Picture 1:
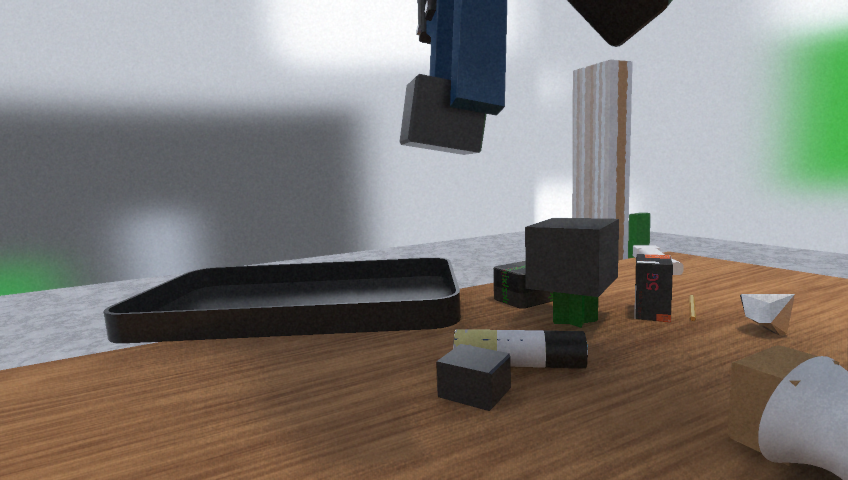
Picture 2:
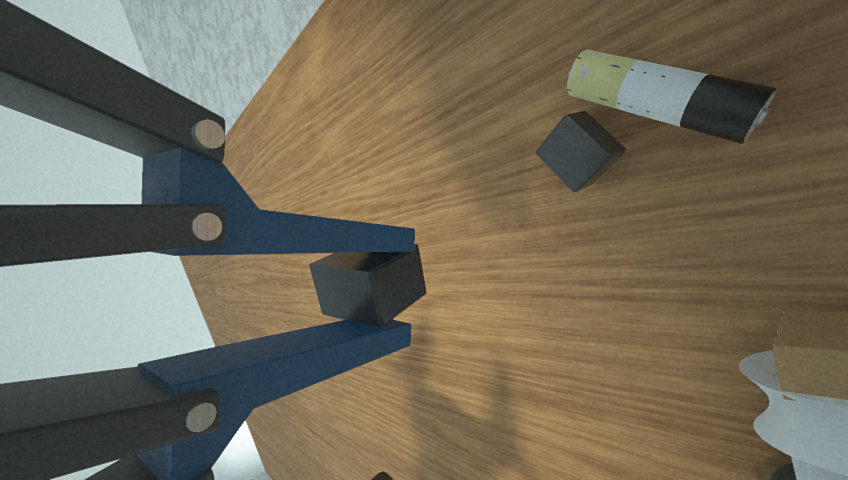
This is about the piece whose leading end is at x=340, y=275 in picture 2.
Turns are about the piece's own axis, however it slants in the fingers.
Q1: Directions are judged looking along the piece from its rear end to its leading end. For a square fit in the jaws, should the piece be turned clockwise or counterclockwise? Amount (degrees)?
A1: clockwise, 19 degrees

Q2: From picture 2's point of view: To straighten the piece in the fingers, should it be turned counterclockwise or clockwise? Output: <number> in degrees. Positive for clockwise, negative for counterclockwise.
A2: 19

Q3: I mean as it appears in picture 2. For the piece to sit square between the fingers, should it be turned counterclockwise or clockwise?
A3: clockwise
